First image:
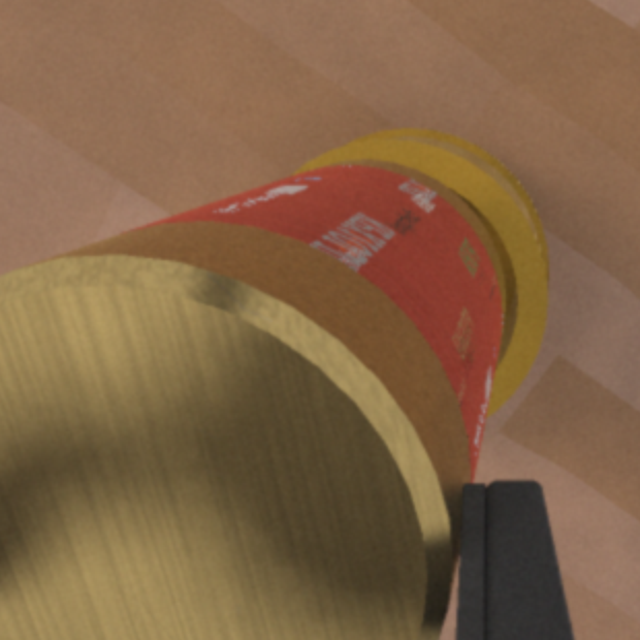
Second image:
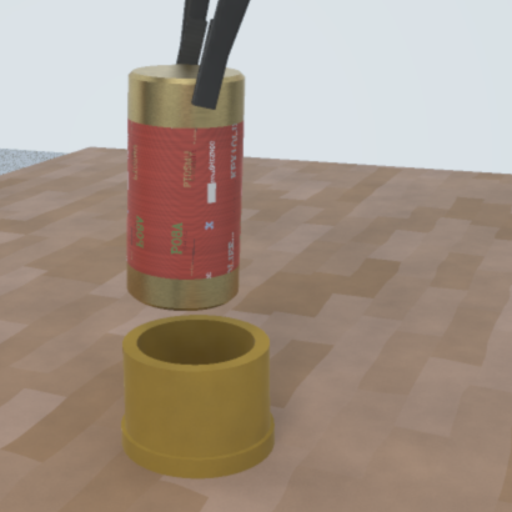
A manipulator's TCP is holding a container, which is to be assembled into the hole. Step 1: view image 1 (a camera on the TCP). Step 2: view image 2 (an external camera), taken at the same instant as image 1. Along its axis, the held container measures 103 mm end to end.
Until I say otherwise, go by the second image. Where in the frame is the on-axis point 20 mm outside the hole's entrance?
(194, 300)
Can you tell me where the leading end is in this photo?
(182, 291)
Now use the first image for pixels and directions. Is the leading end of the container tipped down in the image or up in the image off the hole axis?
Up
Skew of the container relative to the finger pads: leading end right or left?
Right
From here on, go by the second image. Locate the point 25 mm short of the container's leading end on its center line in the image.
(183, 240)
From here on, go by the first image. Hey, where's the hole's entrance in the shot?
(394, 301)
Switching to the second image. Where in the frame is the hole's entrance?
(195, 340)
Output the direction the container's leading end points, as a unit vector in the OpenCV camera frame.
[-0.01, 0.98, 0.22]
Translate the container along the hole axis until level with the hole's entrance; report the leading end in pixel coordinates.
(183, 342)
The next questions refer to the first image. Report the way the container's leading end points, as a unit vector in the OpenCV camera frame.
[0.06, -0.37, 0.93]
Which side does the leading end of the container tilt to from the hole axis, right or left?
Right
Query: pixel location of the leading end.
(374, 296)
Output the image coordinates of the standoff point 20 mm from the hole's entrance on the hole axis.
(382, 320)
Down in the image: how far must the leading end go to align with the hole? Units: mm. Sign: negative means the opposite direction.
+5.8
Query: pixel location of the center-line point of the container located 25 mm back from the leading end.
(346, 329)
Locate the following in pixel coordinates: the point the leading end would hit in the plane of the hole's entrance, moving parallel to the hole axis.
(390, 275)
